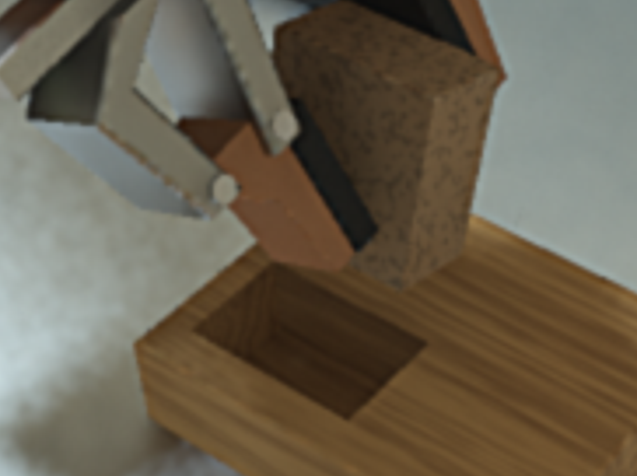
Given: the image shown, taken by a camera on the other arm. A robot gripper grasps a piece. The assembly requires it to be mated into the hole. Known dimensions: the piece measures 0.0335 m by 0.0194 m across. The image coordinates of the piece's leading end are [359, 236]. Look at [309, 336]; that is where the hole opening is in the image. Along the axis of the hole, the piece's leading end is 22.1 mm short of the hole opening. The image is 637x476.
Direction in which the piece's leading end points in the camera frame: [-0.14, 0.73, 0.67]
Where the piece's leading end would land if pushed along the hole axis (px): [361, 322]
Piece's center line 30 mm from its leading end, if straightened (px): [354, 98]
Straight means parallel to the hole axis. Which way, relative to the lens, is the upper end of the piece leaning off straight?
Away from the lens
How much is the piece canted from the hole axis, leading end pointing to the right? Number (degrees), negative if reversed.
-9
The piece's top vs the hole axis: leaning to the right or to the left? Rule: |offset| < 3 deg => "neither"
Right
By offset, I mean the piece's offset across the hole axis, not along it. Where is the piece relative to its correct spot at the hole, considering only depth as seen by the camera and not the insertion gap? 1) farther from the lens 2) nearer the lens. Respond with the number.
1
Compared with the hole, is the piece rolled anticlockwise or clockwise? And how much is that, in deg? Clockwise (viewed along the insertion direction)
0 deg
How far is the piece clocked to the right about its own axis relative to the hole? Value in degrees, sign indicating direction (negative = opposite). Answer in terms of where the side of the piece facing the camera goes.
0
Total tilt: 14 deg
